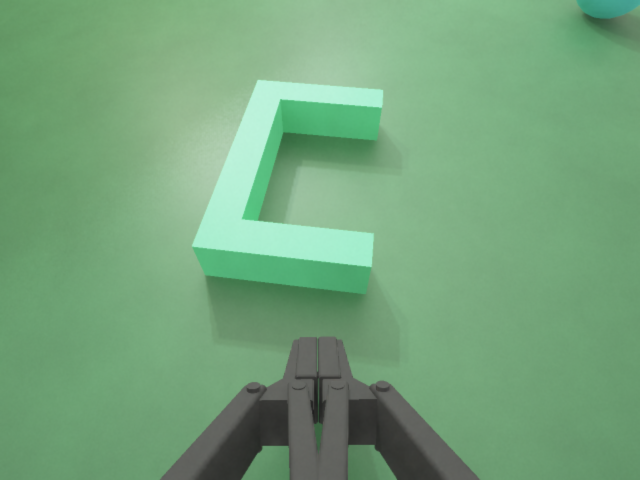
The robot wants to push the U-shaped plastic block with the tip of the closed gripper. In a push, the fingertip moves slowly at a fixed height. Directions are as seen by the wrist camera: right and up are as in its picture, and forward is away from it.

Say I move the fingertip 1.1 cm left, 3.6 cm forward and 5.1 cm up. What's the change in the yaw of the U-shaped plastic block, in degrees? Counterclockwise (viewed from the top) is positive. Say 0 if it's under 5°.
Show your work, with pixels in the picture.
The push goes from (317, 357) to (297, 242).
In the picture, it goes mostly up.
The center of mass is at (284, 170).
The push's line passes through the center of mass.
Pushing up, through the center of mass, slides it with almost no turn.
Answer: 0

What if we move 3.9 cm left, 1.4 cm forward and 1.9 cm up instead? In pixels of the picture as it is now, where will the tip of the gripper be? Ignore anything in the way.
(235, 308)

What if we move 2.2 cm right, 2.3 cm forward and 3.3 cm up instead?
(360, 277)

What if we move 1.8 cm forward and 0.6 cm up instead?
(318, 334)

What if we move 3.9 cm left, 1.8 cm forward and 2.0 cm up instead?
(238, 306)
